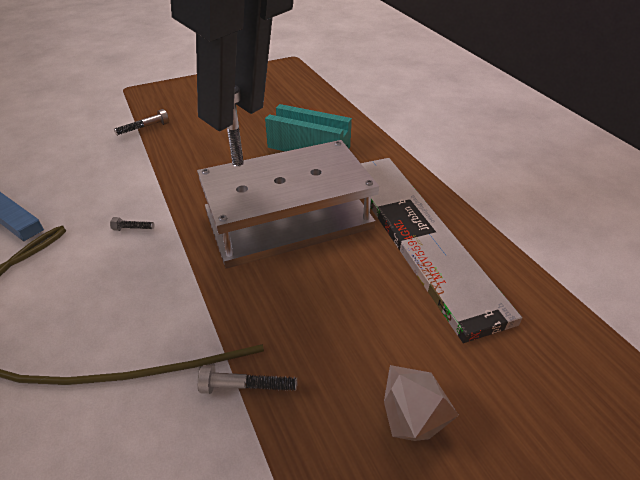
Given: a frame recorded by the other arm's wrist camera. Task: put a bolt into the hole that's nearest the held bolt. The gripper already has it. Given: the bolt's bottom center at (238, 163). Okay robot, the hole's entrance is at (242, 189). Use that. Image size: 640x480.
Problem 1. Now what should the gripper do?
It's lined up and straight, so guide it straight in.

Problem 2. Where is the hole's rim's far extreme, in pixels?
(241, 185)

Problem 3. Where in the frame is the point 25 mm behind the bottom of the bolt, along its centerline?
(233, 131)

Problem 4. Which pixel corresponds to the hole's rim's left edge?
(236, 189)

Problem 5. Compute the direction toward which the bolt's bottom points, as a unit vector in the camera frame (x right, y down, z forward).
[0.00, 0.73, 0.68]

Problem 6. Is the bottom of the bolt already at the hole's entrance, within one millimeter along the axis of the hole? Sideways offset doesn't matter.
No

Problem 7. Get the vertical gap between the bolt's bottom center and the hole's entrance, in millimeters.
22 mm

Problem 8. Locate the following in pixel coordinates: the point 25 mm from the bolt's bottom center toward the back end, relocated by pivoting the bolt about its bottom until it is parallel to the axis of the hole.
(233, 131)

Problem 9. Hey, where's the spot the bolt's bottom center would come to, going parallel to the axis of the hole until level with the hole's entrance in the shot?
(241, 188)

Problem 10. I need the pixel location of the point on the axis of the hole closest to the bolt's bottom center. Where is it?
(238, 163)
